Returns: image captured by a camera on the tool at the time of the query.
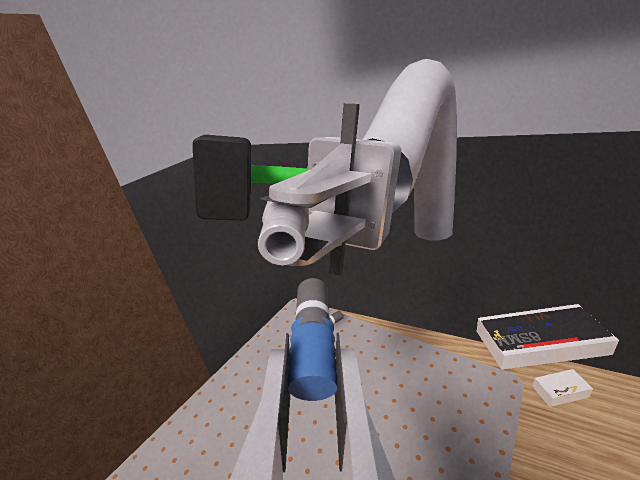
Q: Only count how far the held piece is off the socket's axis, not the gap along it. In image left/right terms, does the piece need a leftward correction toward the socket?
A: Yes
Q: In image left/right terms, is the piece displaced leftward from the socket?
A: No
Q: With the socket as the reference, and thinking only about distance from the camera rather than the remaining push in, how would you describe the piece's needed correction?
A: Closer to the camera
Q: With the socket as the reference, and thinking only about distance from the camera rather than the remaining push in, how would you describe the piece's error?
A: Further from the camera than the target
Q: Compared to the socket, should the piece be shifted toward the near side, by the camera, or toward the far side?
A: Toward the near side, 14.4 mm.
